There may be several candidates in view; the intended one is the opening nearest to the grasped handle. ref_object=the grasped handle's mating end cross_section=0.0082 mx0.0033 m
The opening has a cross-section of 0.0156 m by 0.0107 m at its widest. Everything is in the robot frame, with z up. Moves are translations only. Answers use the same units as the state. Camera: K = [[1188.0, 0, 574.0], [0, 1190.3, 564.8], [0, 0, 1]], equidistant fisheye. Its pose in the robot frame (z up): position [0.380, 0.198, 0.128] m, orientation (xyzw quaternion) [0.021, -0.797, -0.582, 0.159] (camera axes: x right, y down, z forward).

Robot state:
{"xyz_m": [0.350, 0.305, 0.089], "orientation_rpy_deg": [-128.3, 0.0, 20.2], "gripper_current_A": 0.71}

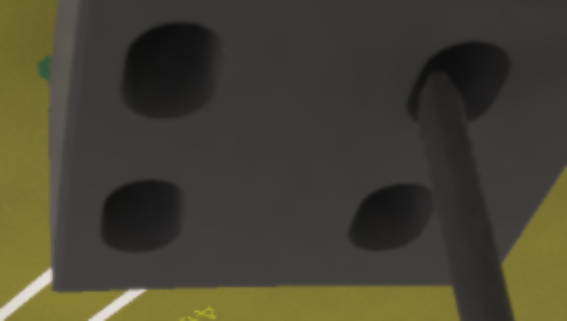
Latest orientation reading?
[-128.3, 0.0, 20.2]
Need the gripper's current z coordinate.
0.089 m
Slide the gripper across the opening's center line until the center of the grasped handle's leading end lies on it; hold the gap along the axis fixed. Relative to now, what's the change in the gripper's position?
[-0.003, 0.001, 0.000]
